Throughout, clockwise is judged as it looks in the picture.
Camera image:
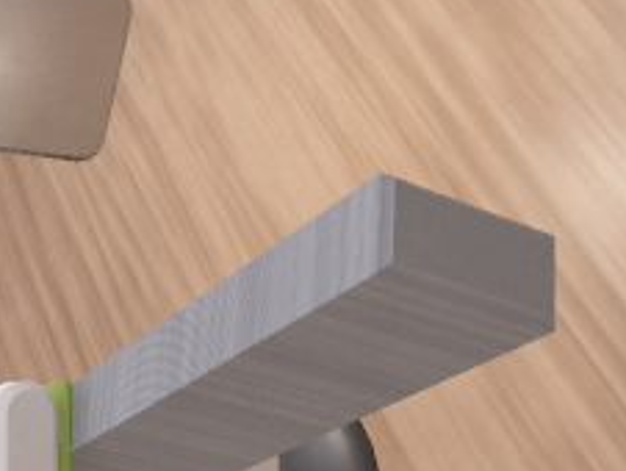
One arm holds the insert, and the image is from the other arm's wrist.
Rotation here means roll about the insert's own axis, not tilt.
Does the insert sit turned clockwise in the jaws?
yes
